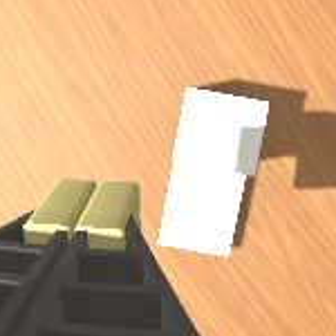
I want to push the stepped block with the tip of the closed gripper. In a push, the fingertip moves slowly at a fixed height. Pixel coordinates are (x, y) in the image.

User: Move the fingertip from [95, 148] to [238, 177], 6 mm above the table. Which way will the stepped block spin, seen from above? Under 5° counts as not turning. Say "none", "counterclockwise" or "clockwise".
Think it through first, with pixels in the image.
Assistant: In the image, it goes mostly right.
The center of mass is at [213, 153].
The push's line passes below the center of mass.
Pushing right, below the center of mass, turns it counterclockwise.
Answer: counterclockwise
